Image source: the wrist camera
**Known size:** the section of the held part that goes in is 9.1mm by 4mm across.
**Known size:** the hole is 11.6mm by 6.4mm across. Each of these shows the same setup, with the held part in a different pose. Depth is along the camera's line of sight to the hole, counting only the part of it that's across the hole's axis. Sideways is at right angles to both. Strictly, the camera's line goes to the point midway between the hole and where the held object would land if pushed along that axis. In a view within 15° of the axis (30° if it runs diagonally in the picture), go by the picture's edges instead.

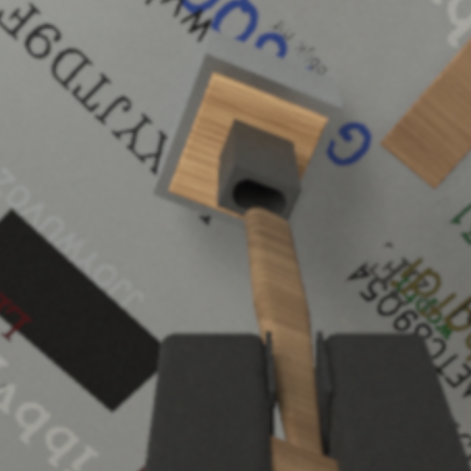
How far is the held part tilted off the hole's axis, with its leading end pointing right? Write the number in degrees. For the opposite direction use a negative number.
-2

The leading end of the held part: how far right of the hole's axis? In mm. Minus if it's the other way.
+1
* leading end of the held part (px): [266, 217]
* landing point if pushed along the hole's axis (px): [264, 186]

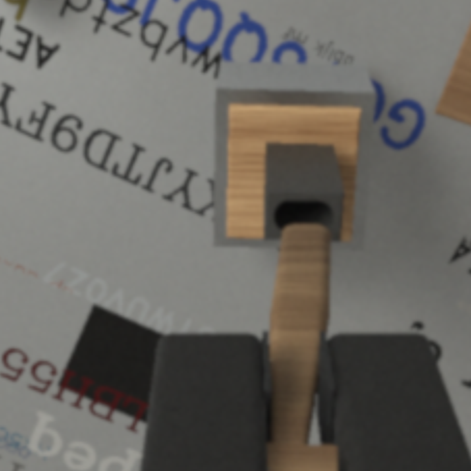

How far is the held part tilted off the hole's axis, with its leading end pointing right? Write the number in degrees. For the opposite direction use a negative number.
+3

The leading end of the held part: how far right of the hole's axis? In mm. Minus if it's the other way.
0
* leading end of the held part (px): [306, 229]
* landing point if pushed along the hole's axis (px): [306, 226]

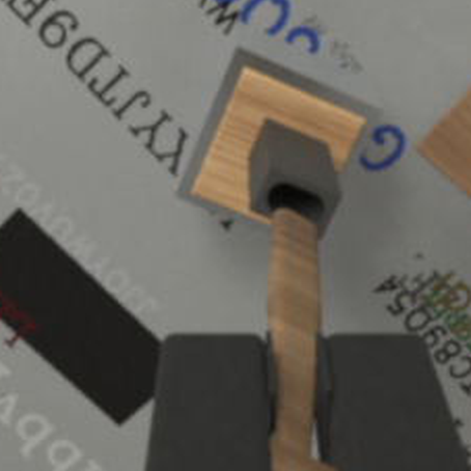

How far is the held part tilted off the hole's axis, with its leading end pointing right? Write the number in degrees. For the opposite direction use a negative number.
+2

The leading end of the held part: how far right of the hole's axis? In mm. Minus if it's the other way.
-1
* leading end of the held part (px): [294, 219]
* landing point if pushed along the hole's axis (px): [294, 217]

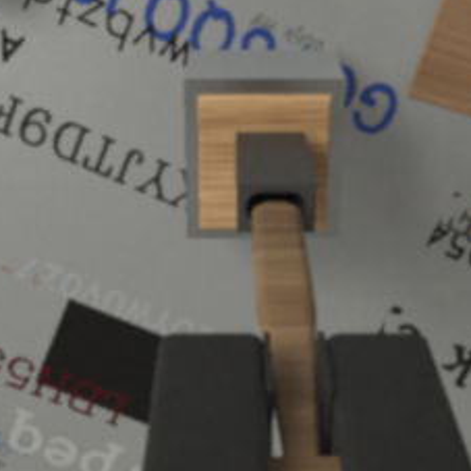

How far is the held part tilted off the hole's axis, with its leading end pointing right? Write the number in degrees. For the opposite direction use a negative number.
0

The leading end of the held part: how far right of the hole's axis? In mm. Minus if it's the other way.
0
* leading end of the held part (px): [275, 208]
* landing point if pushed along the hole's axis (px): [275, 208]

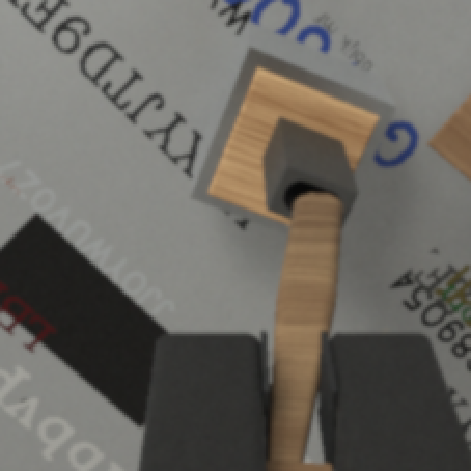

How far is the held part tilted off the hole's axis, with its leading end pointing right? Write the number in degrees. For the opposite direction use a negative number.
+6

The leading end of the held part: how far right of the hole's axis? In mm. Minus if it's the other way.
+1
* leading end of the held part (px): [319, 199]
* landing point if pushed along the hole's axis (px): [318, 194]

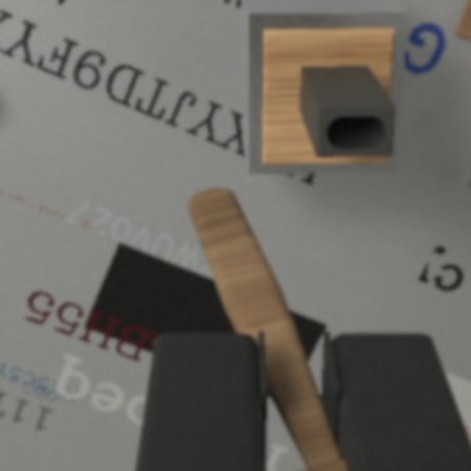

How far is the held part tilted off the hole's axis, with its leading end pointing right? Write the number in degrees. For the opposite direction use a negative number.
-7

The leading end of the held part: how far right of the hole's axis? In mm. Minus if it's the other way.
-30
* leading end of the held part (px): [208, 195]
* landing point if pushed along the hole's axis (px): [207, 176]

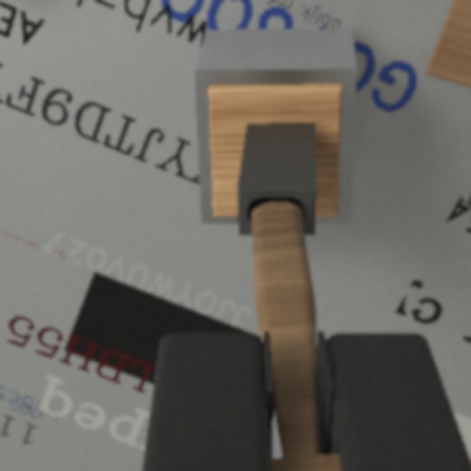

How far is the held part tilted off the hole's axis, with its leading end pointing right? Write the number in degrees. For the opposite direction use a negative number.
-3

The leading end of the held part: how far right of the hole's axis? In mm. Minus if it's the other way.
0
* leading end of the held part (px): [275, 208]
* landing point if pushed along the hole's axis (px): [276, 202]

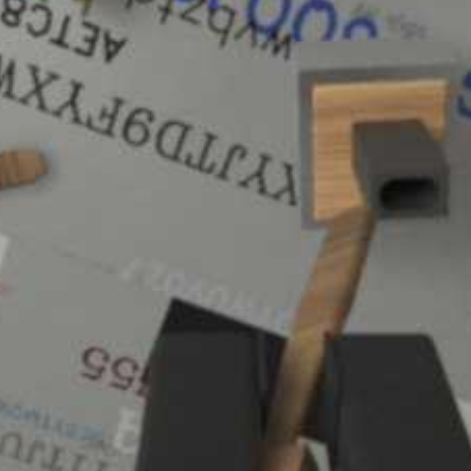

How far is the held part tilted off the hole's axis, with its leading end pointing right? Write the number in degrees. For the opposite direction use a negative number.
+10

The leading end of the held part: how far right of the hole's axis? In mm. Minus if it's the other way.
-10
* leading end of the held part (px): [357, 212]
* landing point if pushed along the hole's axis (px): [355, 207]
